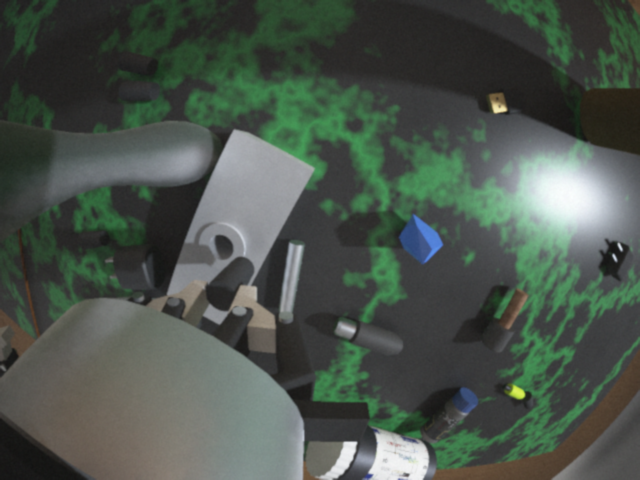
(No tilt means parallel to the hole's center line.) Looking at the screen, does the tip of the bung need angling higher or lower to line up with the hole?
Lower

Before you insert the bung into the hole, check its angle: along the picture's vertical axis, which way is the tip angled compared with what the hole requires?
Up

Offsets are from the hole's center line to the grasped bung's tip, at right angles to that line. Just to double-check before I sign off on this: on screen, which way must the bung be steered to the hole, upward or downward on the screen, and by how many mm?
Upward, 4.8 mm

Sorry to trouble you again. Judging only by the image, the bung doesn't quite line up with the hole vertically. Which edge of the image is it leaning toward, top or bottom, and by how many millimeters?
Bottom, 4.8 mm

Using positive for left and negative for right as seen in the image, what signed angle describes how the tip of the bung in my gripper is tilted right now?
-5°

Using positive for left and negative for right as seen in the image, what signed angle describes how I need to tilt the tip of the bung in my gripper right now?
5°

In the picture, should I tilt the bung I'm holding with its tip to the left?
Yes

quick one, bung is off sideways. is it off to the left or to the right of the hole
to the right

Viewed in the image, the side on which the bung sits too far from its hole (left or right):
Right
